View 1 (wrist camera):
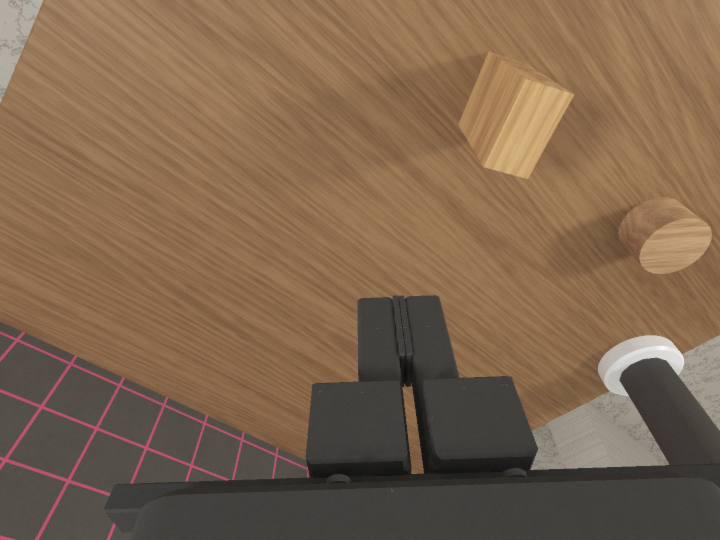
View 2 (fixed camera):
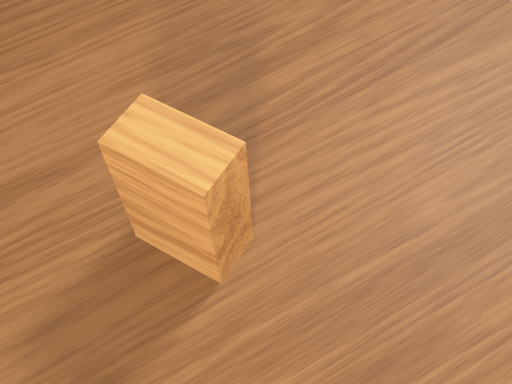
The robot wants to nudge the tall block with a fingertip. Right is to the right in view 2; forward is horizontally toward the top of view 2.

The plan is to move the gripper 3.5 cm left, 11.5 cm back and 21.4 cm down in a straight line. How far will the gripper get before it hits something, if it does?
About 18.9 cm
